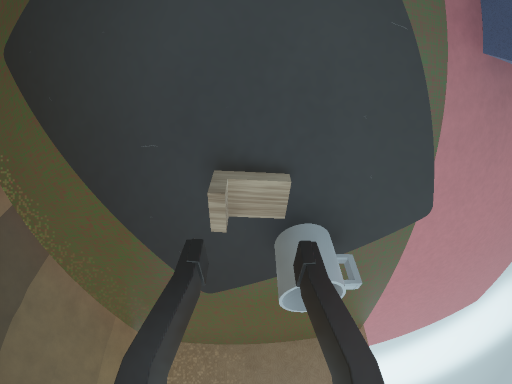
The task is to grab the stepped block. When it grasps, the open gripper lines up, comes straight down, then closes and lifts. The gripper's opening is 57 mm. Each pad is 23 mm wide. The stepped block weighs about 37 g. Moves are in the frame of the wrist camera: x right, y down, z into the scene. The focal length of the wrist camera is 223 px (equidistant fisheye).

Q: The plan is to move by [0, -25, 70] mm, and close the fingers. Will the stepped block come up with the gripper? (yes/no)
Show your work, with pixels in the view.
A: Open fingertips: [221, 206] and [282, 208]
Their height above the table: 24 mm
Way in: a finger hits the stepped block at [220, 225].
Answer: no
